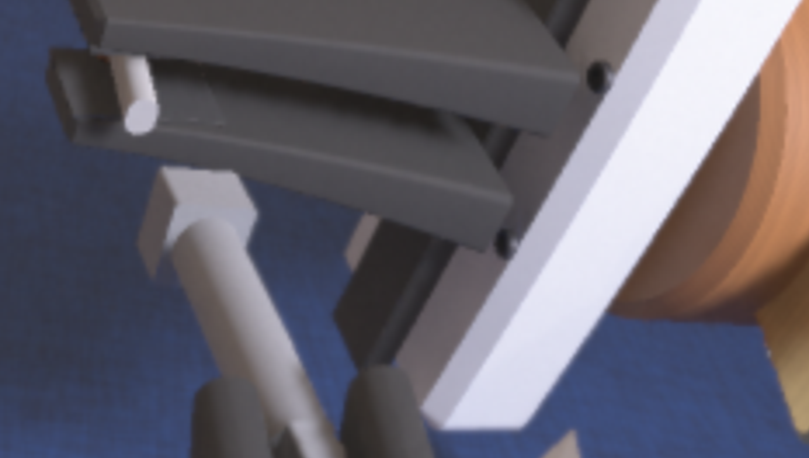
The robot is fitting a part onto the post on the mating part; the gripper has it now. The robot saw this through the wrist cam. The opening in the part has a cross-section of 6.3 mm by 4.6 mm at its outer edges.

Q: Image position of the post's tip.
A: (141, 116)
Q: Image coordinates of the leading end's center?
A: (185, 209)
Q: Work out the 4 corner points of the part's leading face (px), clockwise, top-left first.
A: (158, 165), (237, 171), (211, 250), (135, 245)
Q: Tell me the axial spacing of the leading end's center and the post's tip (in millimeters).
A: 20 mm
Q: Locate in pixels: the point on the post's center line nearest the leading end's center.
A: (165, 215)
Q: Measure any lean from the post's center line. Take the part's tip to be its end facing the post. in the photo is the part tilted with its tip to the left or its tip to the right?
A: left
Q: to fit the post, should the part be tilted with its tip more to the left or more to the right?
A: right
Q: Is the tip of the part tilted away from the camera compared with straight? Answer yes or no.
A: yes
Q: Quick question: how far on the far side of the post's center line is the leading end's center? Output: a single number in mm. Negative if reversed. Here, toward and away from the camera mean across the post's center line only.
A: 0
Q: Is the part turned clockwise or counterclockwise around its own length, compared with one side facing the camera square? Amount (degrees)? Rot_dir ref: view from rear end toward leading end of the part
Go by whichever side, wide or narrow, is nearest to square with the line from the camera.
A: clockwise, 35 deg
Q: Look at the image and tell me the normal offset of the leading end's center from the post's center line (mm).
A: 3 mm
